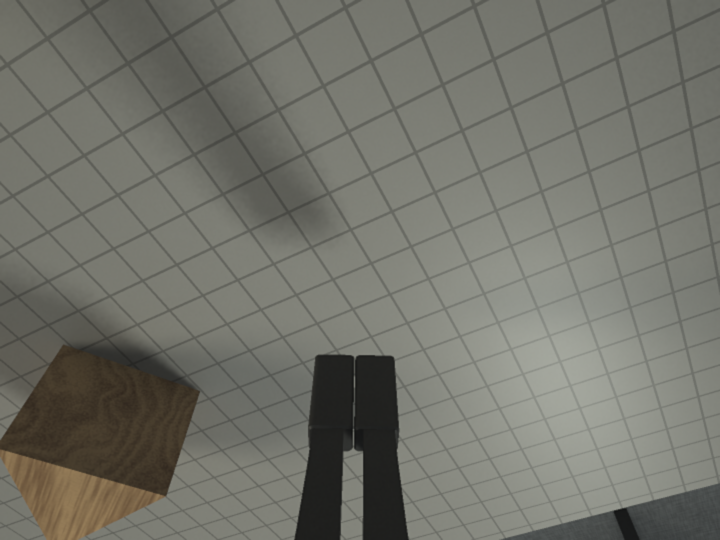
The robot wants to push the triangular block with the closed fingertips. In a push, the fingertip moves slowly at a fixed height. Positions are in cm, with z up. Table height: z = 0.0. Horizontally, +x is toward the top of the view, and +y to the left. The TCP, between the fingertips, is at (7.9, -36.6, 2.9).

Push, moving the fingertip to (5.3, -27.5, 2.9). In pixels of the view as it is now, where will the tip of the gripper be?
(58, 427)

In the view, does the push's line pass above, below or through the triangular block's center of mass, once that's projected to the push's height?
Above it

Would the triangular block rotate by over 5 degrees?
Yes
